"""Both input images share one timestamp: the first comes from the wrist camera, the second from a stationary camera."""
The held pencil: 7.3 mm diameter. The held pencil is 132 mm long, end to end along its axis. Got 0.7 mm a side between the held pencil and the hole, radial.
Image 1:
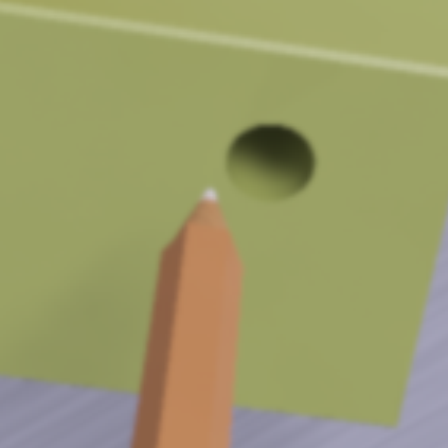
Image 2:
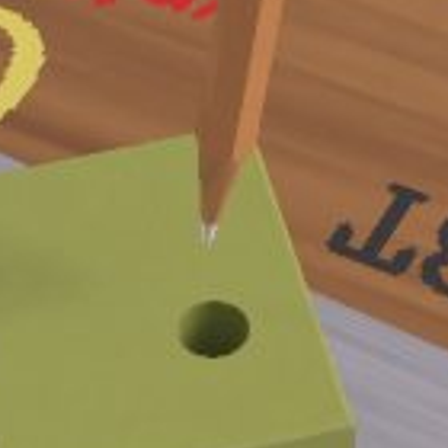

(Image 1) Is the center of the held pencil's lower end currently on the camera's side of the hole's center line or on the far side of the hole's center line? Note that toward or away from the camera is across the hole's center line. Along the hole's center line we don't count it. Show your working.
Image 1: leading end at (209, 193), hole at (270, 162)
Image 2: leading end at (205, 244), hole at (213, 329)
Let g be the gap along the axis, d the offset away from image 1's camera, and s the offset to the right in image 1
s ≈ -5.7 mm
In image 1 it looks 2.9 mm out along the axis: 0.5 g + 0.86 d + 0.02 s = 2.9
In image 2 it looks 10.1 mm out along the axis: 0.63 g - 0.25 d - 0.73 s = 10.1
Solving: g = 8.8 mm, d = -1.6 mm
Answer: Camera's side

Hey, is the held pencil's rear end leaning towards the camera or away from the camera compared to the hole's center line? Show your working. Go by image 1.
If it were straight, the held pencil would be seen about 31° from end-on
It's seen about 20° from end-on
Its rear end leans 31 - 20 = 11° towards the camera, so its leading end points away from the camera
Answer: Towards
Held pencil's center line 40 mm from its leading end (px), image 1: (189, 366)
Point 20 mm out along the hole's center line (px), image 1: (269, 273)
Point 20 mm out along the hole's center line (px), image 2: (207, 220)
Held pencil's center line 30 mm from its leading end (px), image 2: (239, 58)
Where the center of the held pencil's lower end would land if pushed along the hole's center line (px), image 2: (207, 291)
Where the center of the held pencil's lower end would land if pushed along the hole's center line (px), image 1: (211, 147)

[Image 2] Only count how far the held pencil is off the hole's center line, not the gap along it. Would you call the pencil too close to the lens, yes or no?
No

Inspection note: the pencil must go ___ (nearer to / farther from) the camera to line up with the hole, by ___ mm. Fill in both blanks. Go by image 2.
Nearer to, 5.9 mm

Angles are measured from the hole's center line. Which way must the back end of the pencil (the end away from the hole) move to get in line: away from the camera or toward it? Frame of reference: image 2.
Toward it

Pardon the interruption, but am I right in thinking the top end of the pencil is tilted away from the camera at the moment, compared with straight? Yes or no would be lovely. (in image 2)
Yes

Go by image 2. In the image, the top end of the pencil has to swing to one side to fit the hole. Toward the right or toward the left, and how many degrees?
Toward the left, 10°
